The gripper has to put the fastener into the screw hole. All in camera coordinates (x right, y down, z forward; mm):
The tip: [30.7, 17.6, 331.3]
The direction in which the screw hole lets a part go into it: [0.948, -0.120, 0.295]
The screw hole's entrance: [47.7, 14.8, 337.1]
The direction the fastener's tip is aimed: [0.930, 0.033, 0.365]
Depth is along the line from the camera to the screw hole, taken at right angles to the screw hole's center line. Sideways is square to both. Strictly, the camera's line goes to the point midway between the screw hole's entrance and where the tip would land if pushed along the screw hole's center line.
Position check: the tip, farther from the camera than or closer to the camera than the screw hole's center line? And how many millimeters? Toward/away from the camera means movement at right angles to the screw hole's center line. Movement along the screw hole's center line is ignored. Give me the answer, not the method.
closer, 0.5 mm
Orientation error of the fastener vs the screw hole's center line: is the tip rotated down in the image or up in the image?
down
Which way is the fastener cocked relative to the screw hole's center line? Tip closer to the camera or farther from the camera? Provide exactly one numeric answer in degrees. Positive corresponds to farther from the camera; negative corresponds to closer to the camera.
5.1
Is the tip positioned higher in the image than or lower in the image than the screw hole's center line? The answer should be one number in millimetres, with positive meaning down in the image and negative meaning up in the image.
0.7
